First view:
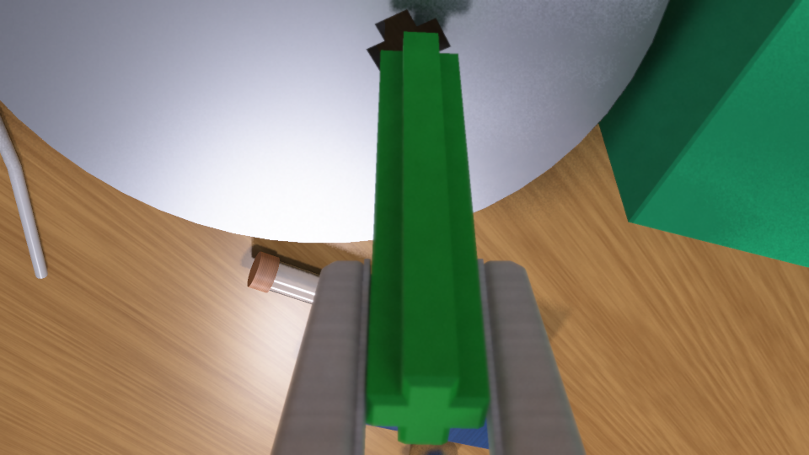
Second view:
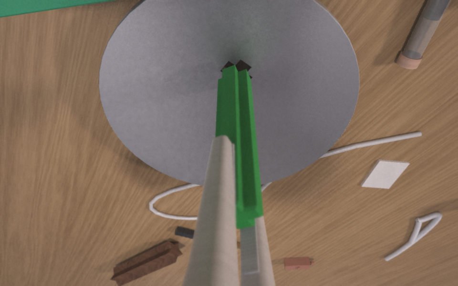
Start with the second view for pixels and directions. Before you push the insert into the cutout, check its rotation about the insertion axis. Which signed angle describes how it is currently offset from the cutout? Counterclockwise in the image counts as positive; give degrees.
-30°
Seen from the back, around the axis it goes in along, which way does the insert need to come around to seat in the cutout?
Counterclockwise
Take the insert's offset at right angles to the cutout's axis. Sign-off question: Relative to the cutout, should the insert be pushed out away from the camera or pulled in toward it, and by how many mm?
Out away from the camera, 1.6 mm
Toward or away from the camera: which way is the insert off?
Toward the camera
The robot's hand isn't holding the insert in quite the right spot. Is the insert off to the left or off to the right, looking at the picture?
It's off to the left.
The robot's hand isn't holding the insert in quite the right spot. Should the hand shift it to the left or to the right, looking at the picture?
It should shift it to the right.
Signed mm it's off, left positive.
1.1 mm
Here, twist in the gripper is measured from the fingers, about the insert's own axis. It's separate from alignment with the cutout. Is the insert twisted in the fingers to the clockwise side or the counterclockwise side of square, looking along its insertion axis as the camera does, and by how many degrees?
the clockwise side, 3 degrees
